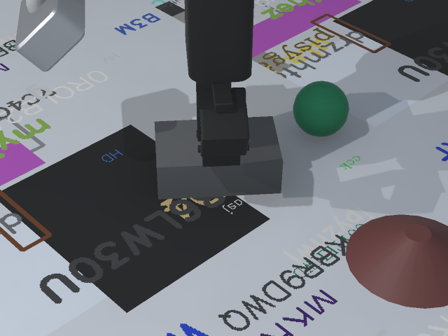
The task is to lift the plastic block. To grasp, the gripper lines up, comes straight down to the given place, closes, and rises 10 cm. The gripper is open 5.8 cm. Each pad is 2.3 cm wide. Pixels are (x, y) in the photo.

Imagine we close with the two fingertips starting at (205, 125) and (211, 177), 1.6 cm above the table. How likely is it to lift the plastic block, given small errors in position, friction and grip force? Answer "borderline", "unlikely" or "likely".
borderline
